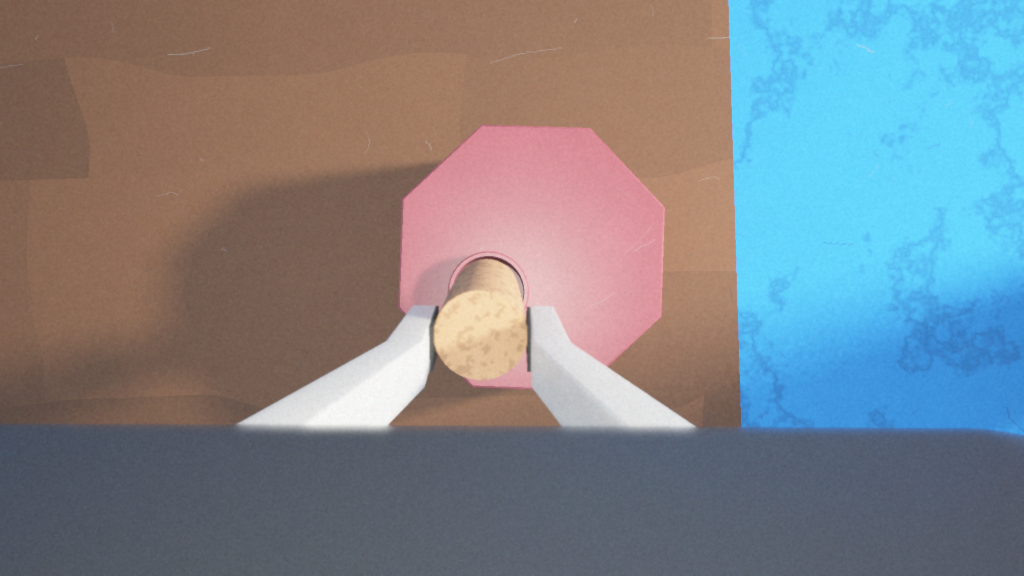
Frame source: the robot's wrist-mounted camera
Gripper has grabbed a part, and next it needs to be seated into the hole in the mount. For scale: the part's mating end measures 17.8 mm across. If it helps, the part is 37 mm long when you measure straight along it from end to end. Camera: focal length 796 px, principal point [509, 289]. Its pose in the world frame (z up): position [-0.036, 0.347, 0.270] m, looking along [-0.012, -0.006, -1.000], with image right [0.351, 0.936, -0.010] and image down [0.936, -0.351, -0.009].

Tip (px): [486, 290]
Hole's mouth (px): [488, 291]
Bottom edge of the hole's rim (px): [488, 328]
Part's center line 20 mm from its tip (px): [483, 313]
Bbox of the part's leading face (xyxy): [454, 259, 518, 321]
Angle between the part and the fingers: 0 deg
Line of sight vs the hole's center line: 2 deg
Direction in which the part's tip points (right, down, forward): [0.00, -0.25, 0.97]
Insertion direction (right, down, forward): [0.01, 0.01, 1.00]
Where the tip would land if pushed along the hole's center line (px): [487, 290]
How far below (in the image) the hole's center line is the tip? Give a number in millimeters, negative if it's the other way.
-0.3
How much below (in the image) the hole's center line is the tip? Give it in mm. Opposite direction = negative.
-0.3
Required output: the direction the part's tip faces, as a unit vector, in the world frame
[-0.24, 0.08, -0.97]
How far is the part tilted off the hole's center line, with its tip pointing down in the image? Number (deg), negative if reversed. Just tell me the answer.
-15
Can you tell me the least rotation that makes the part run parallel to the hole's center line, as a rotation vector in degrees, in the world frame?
[-5, -14, 0]
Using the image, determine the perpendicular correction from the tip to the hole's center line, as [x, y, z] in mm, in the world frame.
[0.3, 0.0, 0.0]
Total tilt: 15 deg
